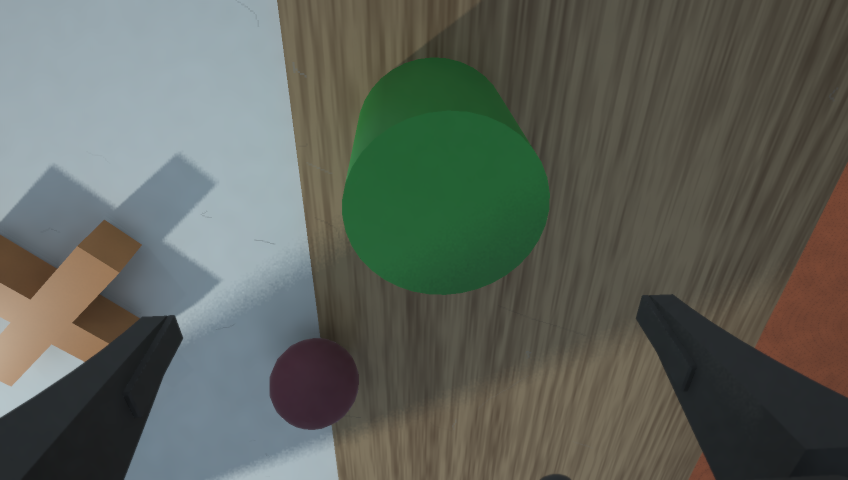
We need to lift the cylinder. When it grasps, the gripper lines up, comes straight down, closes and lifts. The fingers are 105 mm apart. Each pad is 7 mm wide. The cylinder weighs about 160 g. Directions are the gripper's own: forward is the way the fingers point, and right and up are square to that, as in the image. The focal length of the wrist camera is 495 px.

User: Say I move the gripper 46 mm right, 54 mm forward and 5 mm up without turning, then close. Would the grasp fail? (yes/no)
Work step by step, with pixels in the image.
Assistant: Open fingertips: (387, 192) and (712, 181)
Their height above the table: 45 mm
Way in: a finger hits the cylinder at (382, 229).
Answer: yes
